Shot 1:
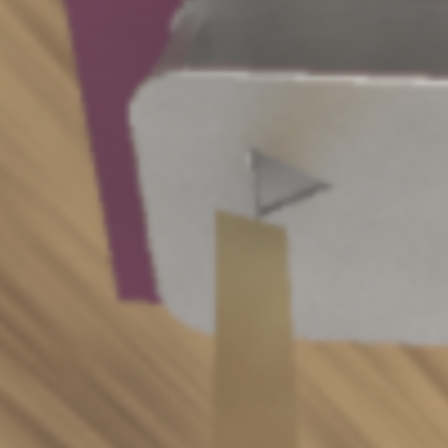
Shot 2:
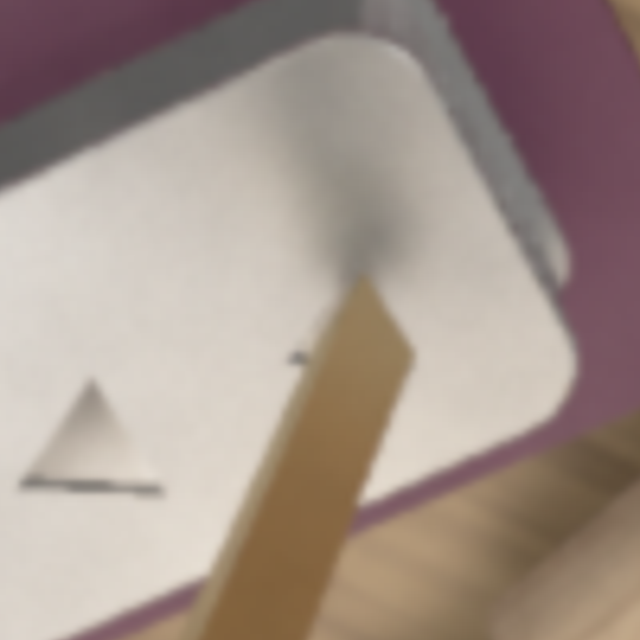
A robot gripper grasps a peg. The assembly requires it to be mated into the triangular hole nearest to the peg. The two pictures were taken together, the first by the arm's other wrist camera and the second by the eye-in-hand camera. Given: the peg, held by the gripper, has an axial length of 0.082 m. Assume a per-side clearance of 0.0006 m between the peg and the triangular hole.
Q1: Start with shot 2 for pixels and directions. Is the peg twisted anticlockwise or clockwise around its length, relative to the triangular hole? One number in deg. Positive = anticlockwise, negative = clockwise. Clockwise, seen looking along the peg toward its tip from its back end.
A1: 3

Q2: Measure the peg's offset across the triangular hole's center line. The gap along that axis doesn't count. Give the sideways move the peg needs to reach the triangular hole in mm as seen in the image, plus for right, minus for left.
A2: -1.1 mm

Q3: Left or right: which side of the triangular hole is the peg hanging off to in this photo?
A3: right

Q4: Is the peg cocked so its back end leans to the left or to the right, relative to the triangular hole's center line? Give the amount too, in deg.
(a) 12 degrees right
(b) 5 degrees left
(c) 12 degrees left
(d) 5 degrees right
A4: c

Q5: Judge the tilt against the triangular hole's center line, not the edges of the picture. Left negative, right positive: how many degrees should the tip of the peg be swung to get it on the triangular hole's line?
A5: -12°

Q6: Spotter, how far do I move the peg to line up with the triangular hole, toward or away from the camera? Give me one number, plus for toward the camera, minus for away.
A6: -4.4 mm

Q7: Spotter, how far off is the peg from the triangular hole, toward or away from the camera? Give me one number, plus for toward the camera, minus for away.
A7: +4.4 mm

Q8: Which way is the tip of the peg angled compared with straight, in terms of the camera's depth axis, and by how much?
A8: Toward the camera, 7°
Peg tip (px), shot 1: [243, 234]
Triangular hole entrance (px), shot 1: [279, 184]
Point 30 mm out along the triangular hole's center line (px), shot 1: [217, 375]
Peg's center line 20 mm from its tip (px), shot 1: [245, 361]
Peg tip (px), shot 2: [365, 321]
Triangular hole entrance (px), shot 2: [351, 334]
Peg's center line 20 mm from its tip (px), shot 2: [298, 478]
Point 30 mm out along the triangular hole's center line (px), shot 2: [330, 546]
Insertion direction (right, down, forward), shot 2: [0.01, -0.26, 0.97]
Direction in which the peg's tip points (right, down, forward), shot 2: [0.22, -0.35, 0.91]
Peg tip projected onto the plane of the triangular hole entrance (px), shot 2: [368, 289]
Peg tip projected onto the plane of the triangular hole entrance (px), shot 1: [253, 204]

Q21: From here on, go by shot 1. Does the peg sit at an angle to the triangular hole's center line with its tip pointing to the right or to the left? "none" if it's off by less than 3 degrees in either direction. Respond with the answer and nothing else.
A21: Left

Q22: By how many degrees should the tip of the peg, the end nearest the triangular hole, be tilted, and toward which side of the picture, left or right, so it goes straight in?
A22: 13° to the right
